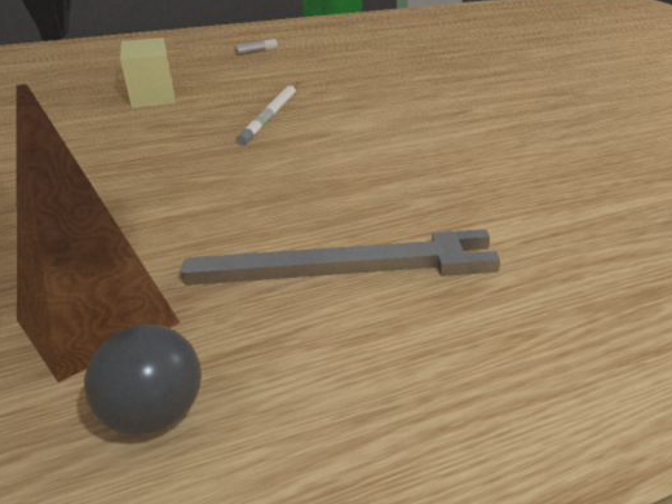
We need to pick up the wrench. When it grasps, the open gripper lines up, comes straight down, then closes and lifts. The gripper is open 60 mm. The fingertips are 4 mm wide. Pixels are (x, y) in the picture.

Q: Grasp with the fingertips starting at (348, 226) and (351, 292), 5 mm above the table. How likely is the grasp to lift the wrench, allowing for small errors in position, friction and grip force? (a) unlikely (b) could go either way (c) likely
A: c
